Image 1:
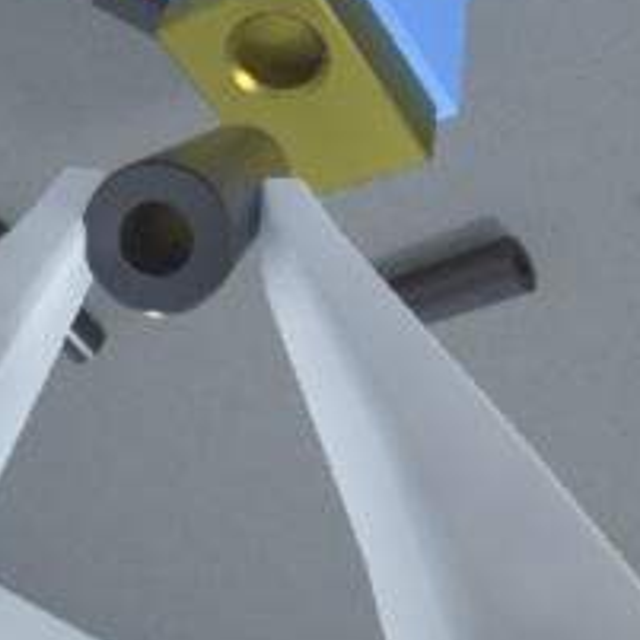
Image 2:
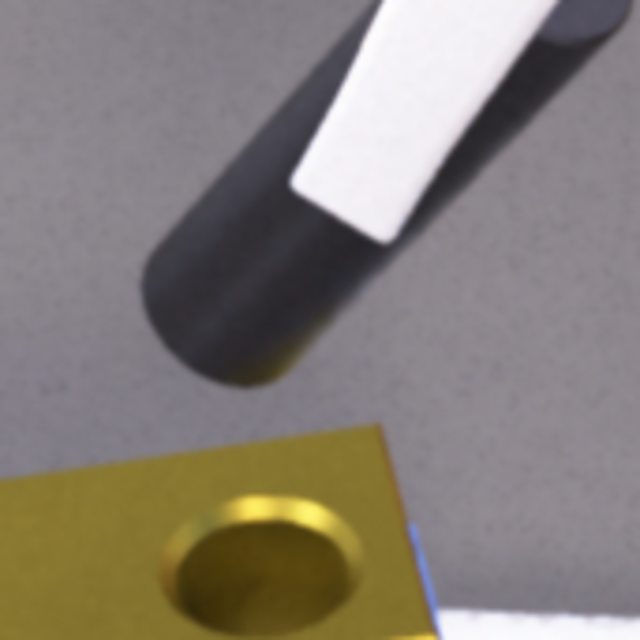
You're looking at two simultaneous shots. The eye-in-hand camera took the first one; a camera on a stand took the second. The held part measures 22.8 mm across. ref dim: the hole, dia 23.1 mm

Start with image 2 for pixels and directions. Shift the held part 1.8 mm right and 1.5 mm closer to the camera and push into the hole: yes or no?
No. Swing the held part's tail end 29° left and 20° farther from the camera, pivoting on its tip. Then make that move, and slide it straight in.
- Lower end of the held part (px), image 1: (238, 174)
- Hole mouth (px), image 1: (276, 57)
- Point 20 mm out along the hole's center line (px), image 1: (261, 104)
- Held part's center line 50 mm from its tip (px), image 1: (197, 206)
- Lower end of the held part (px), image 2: (223, 308)
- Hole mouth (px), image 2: (261, 566)
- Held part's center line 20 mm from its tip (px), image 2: (296, 229)
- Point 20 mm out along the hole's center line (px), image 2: (251, 453)
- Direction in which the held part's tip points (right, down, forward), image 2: [-0.54, 0.41, 0.73]
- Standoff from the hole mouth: 43.4 mm
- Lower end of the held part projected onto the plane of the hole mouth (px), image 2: (247, 559)
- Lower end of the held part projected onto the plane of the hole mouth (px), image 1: (274, 64)
